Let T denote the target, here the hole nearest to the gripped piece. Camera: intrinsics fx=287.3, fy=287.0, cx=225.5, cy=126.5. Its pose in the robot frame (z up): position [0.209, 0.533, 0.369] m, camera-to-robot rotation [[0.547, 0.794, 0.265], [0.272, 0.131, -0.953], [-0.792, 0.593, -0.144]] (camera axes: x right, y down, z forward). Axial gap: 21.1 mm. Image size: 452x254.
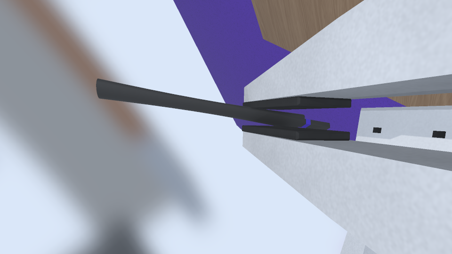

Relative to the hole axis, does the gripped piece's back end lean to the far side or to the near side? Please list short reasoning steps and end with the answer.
If it were straight, the gripped piece would be seen about 54° from end-on
It's seen about 57° from end-on
Its back end leans 57 - 54 = 3° to the far side, so its tip points to the near side
So: Far side

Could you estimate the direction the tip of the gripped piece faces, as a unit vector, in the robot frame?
[0.70, 0.06, -0.71]

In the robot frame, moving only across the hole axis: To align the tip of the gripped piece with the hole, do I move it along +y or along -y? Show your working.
Move toward the bottom of the picture ≈ -2.6 mm, along [0.69, 0.00, 0.72]
Move to the far side ≈ -2.3 mm, along [0.00, -1.00, 0.00]
y: -2.6 × 0.0 + -2.3 × -1.0 = 2.3 mm
So: +y

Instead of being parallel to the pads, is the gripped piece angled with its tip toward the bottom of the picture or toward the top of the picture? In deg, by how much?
7° down

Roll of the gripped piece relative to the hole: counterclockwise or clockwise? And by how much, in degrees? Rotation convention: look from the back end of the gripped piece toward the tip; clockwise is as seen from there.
Can't tell exactly from this view: somewhere between 1° clockwise and 30° counterclockwise. I'd look again from closer, or from another side.

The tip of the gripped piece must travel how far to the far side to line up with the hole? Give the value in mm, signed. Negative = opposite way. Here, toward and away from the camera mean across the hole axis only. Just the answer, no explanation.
-2.3

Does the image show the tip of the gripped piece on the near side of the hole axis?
No

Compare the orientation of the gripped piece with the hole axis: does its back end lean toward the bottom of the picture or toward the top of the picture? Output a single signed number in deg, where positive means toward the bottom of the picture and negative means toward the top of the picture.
1

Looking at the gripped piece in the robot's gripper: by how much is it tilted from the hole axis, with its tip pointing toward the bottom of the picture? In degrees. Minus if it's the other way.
-1

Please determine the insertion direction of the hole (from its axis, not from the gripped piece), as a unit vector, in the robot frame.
[0.72, 0.00, -0.69]
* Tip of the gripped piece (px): (327, 127)
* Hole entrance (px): (377, 130)
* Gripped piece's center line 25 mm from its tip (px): (266, 116)
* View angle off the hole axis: 46°
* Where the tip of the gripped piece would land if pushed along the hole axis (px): (371, 135)
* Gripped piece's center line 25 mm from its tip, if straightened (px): (268, 115)
